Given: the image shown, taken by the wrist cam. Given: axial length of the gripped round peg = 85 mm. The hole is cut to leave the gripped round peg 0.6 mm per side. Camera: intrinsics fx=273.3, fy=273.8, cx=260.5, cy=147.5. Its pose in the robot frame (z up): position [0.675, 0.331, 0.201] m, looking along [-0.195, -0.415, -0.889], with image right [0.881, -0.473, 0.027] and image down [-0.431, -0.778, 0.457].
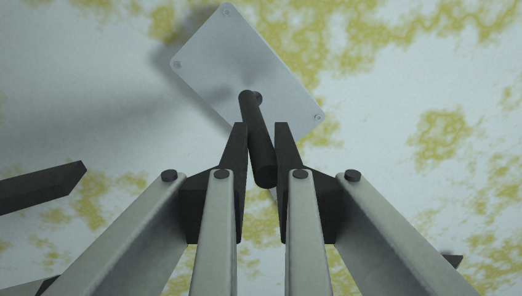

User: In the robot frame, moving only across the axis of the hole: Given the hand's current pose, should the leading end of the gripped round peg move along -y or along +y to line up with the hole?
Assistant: -y

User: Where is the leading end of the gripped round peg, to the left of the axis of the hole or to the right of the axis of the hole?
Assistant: Left

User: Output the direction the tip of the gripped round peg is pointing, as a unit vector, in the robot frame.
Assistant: [-0.07, 0.10, -0.99]

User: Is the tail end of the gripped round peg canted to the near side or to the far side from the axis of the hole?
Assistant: Far side

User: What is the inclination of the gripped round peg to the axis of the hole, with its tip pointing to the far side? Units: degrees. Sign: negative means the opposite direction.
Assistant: -3.1

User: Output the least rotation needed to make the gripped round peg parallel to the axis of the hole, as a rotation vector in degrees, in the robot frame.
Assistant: [-6, -4, 0]

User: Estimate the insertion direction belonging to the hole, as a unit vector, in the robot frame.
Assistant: [0.00, 0.00, -1.00]

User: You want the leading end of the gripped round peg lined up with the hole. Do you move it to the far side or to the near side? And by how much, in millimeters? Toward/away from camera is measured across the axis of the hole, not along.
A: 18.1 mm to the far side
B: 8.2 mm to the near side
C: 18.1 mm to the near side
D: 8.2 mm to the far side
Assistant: D

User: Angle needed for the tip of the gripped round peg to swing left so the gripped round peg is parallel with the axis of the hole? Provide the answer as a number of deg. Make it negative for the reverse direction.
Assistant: -6.7
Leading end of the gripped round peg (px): (246, 98)
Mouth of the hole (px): (254, 99)
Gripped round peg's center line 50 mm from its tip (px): (256, 134)
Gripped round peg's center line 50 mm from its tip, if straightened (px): (244, 129)
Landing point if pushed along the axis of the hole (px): (247, 88)
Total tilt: 7.3 degrees
